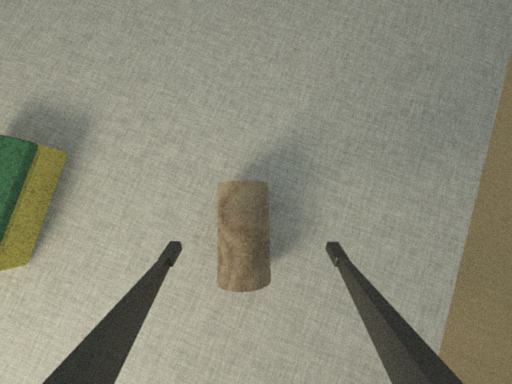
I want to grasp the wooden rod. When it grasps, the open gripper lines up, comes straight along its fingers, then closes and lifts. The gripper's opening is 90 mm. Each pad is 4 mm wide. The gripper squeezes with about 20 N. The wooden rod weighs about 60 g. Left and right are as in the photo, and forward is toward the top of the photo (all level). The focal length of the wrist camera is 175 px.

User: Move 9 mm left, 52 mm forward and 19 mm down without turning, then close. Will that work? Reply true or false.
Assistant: false
